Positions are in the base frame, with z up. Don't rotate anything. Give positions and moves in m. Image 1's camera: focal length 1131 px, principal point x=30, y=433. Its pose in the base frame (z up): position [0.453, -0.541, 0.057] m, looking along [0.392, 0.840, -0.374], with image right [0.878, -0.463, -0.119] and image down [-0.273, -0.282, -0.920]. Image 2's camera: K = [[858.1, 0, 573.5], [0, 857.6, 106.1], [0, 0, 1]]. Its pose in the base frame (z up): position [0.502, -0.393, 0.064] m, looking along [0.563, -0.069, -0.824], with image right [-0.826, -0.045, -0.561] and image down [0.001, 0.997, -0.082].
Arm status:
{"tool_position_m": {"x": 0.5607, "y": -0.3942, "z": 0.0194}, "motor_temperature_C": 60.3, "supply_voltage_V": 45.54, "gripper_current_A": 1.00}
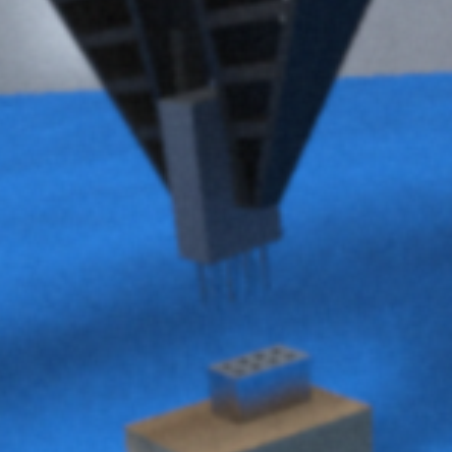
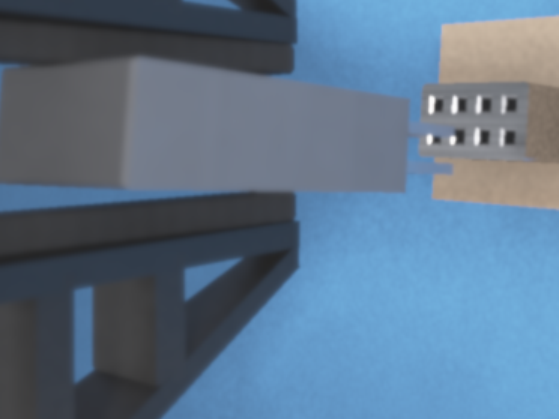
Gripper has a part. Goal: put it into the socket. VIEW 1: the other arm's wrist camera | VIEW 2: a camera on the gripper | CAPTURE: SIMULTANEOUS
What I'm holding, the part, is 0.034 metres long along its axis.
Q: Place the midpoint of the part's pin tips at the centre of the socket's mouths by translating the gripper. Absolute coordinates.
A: {"x": 0.5619, "y": -0.3979, "z": 0.0087}

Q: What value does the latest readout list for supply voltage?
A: 45.54 V
